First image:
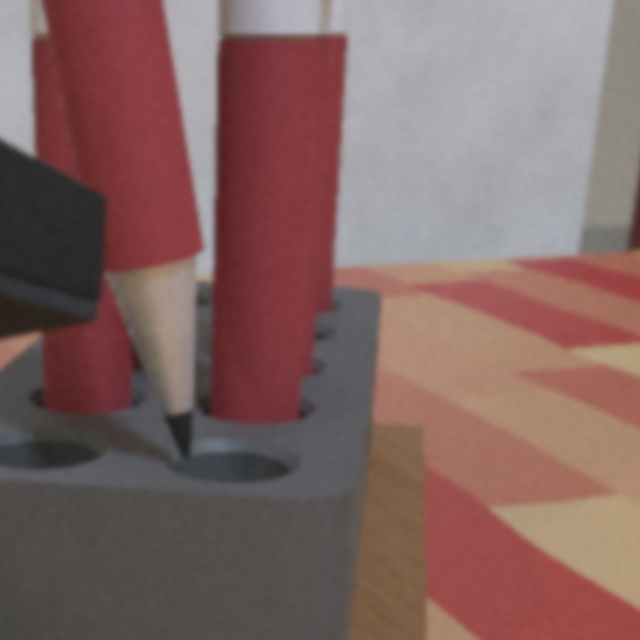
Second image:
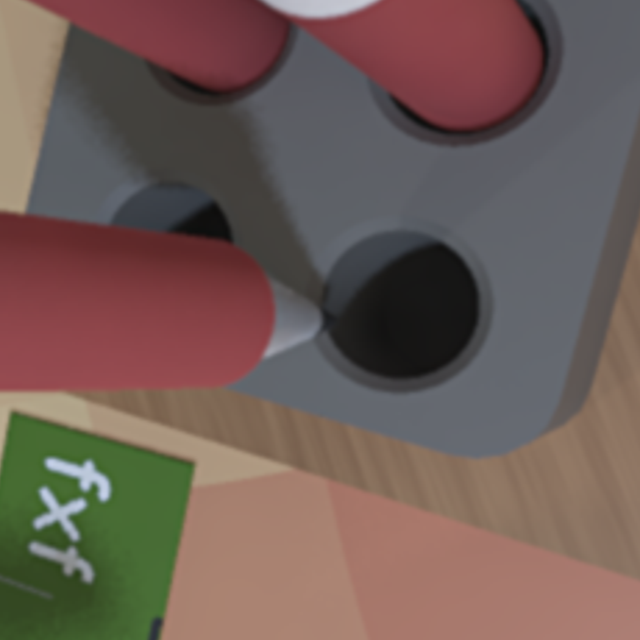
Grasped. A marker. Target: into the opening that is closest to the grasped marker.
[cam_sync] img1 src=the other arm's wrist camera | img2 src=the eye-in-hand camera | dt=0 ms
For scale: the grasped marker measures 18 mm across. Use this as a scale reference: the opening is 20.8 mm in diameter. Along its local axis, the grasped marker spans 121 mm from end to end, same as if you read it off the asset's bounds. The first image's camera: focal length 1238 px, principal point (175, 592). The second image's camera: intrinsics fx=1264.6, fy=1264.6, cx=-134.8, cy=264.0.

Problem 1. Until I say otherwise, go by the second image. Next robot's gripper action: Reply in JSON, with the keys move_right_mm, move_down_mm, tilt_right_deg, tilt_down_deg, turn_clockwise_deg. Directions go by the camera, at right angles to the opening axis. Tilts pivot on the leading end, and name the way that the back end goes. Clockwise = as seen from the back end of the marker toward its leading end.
{"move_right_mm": 8.3, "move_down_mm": -2.2, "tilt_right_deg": 11, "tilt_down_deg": 1, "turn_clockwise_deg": 0}
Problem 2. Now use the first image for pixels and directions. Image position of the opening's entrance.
(231, 459)
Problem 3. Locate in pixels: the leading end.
(185, 455)
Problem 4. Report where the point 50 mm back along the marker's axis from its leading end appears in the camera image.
(130, 154)
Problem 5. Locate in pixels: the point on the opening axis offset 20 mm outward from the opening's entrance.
(234, 346)
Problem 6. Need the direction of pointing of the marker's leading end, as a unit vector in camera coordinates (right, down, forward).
[0.18, 0.90, 0.41]
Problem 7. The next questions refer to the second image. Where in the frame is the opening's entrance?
(395, 304)
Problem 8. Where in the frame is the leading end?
(330, 320)
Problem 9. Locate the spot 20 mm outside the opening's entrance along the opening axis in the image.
(360, 300)
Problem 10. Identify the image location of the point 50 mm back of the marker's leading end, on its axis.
(131, 309)
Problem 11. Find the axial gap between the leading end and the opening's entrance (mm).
2 mm
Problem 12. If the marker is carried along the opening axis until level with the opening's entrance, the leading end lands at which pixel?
(333, 321)
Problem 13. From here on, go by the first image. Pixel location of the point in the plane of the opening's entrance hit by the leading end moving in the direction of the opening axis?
(185, 464)
